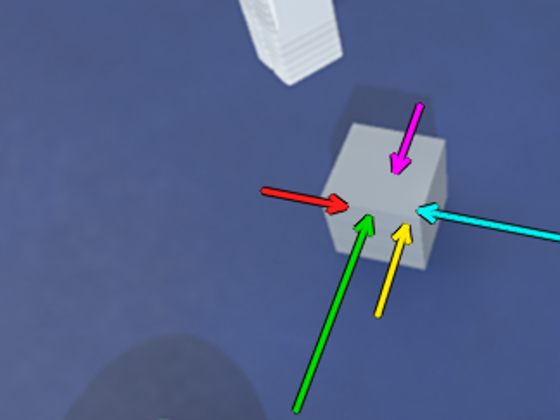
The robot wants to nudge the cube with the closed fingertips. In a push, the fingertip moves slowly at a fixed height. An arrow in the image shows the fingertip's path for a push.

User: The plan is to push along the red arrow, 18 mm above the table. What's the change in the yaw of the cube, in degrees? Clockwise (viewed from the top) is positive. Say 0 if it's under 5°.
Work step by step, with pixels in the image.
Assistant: The push goes from [263, 190] to [344, 206].
In the image, it goes mostly right.
The center of mass is at [389, 197]. Projected to the push's height, it's at [387, 187].
The push's line passes below the center of mass.
Pushing right, below the center of mass, turns it counterclockwise.
Answer: -26
